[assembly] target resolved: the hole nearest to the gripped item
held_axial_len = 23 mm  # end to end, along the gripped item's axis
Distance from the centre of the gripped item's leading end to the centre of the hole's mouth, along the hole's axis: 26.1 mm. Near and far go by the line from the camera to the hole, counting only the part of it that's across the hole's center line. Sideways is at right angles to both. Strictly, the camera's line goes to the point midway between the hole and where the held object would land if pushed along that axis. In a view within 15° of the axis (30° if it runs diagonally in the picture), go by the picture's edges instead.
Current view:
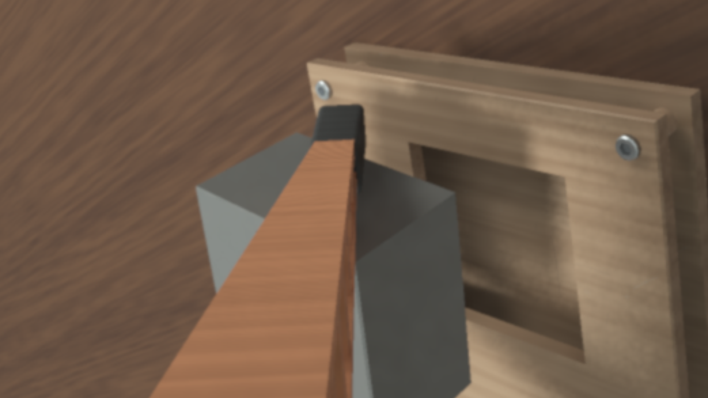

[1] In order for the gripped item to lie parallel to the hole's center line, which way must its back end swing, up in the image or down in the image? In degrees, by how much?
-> 1.8° up
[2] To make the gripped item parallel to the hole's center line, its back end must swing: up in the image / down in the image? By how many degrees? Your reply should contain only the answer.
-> 1.8° up
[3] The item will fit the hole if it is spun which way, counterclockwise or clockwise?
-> counterclockwise
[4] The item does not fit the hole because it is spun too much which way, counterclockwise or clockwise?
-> clockwise
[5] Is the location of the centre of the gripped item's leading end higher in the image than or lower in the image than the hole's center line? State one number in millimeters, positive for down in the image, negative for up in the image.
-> -11
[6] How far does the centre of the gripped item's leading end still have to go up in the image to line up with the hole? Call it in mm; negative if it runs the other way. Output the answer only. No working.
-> -11
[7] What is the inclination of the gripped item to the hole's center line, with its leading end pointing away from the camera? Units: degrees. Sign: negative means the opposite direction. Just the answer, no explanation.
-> -1.4
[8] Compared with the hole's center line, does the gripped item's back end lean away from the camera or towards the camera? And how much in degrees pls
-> 1.4° away
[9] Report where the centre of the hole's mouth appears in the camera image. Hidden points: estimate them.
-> (493, 248)
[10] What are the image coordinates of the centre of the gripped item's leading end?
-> (382, 252)
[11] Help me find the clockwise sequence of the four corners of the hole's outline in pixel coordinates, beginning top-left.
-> (408, 141), (564, 176), (585, 364), (433, 307)
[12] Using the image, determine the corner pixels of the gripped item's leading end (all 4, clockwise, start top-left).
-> (298, 131), (456, 191), (472, 381), (323, 302)
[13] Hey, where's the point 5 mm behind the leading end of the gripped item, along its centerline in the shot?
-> (363, 266)
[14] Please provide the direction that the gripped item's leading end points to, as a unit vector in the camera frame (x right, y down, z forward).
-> [0.65, -0.32, 0.69]
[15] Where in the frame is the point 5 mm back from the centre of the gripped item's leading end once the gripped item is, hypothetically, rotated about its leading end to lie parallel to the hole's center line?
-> (363, 265)
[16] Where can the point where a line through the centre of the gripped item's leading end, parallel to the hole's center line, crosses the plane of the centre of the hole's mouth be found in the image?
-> (473, 193)
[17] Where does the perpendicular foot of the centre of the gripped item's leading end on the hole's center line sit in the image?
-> (404, 313)
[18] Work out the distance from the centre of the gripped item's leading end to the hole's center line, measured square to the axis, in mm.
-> 12
